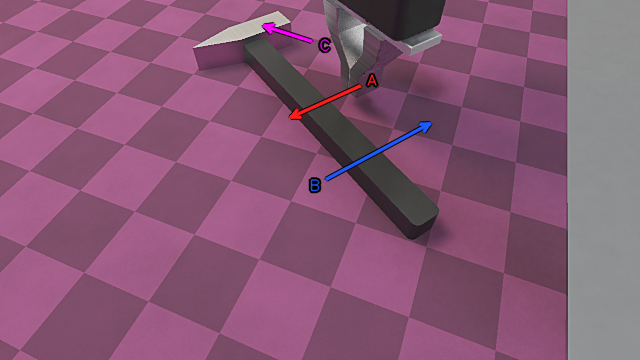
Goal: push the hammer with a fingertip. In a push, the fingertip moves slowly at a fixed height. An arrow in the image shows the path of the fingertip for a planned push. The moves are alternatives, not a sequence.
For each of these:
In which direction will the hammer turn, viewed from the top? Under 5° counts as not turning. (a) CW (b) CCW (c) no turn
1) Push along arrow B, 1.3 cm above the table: b
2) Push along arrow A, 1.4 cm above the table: a
